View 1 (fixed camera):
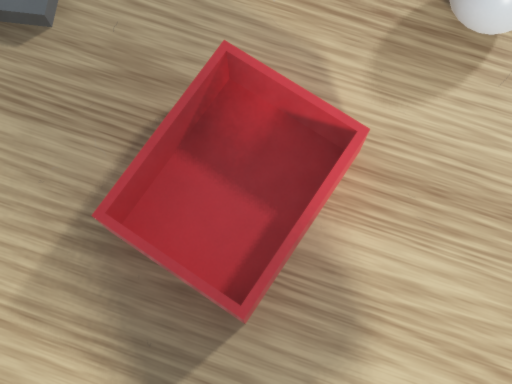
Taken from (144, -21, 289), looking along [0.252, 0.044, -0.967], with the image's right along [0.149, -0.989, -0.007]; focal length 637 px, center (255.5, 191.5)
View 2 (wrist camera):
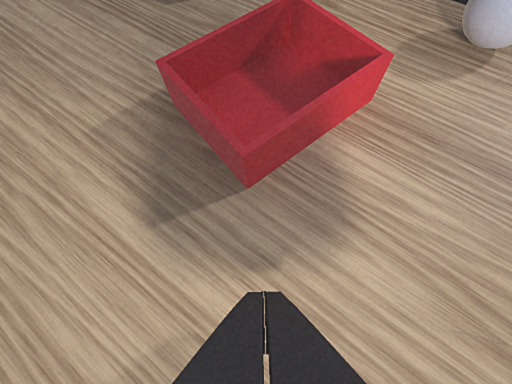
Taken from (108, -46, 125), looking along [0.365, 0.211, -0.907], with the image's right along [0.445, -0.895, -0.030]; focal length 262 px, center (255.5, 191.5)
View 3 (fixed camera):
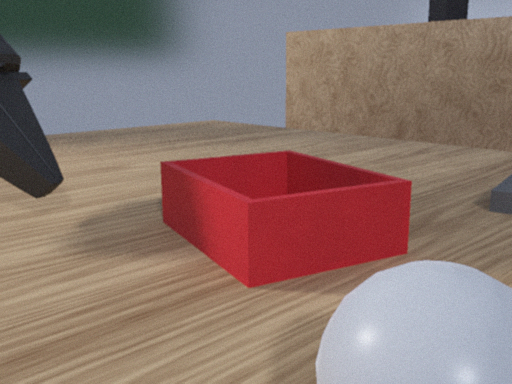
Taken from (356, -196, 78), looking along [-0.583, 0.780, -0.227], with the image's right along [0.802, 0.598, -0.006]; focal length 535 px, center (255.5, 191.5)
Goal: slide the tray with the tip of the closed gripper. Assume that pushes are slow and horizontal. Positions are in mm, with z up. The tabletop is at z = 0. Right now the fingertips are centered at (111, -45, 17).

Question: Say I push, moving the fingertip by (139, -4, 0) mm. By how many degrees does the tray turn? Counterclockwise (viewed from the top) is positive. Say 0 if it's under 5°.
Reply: 11

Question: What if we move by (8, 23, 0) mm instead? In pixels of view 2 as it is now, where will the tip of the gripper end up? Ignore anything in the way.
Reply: (221, 258)

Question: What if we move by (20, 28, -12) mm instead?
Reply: (228, 235)
